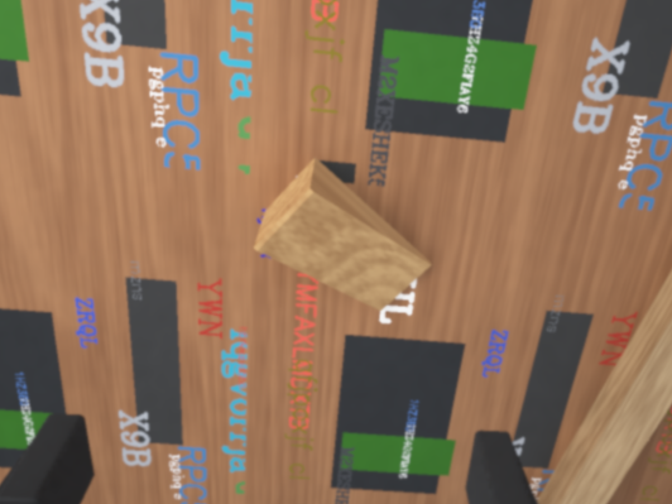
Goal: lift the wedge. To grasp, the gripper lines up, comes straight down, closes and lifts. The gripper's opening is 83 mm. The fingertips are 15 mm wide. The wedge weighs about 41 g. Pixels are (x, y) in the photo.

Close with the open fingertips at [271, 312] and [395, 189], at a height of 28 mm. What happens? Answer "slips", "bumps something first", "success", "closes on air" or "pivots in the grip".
success
